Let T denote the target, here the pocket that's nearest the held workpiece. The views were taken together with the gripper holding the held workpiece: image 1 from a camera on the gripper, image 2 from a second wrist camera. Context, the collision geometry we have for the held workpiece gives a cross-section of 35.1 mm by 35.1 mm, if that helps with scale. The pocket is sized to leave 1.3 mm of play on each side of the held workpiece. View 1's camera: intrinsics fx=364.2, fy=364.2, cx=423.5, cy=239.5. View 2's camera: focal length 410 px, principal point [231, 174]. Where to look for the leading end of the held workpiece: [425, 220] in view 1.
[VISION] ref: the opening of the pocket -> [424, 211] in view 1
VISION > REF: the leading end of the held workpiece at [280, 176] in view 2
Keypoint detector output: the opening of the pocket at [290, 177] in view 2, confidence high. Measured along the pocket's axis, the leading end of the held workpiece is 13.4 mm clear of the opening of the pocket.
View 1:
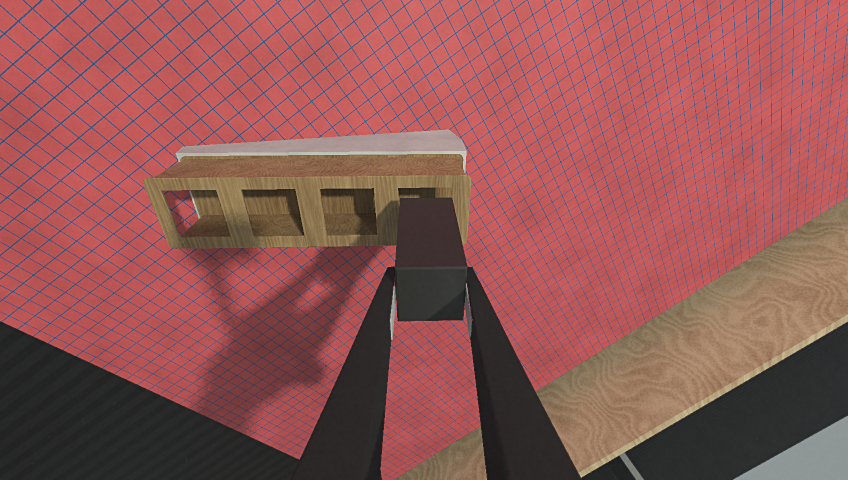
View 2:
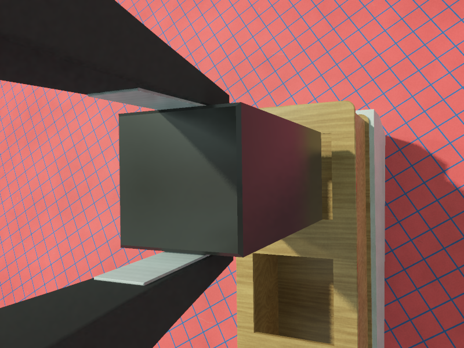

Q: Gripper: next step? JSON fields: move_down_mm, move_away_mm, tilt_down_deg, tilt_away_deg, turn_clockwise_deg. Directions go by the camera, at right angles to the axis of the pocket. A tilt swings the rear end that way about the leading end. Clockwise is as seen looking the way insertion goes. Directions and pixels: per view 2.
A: {"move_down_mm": 0.4, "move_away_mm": 0.1, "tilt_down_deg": 0, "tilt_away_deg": 0, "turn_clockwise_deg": 0}
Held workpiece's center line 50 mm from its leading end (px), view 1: [428, 260]
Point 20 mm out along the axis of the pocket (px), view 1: [425, 224]
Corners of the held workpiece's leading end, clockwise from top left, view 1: [401, 198], [450, 198], [448, 240], [402, 241]
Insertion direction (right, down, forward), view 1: [-0.03, -0.51, 0.86]
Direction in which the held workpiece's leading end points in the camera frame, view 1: [-0.03, -0.51, 0.86]
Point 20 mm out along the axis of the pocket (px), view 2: [275, 177]
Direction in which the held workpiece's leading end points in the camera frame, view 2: [0.42, -0.01, 0.91]
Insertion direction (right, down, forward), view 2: [0.43, -0.01, 0.90]
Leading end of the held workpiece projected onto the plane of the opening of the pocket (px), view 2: [290, 176]
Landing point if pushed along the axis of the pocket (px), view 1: [425, 211]
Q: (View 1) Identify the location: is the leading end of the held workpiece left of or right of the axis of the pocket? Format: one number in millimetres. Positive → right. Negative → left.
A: 0
